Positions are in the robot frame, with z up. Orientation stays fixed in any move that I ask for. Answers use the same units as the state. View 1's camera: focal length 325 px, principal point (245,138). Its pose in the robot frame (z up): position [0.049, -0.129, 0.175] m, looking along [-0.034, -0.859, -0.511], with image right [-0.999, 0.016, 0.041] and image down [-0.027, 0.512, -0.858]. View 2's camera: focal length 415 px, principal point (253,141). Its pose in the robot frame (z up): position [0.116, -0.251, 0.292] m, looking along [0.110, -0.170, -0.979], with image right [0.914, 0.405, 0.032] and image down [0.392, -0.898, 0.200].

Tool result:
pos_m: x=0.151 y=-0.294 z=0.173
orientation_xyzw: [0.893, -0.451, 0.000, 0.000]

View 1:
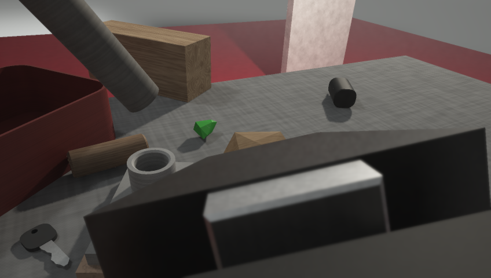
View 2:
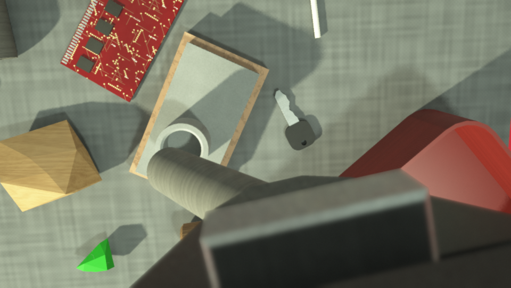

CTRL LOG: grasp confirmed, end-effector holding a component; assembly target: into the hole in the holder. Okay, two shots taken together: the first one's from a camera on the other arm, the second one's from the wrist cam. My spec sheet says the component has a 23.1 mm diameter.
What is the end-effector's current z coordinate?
0.173 m

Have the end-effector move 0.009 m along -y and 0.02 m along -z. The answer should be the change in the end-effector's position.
x=0.000 y=-0.009 z=-0.020

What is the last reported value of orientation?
[0.893, -0.451, 0.000, 0.000]
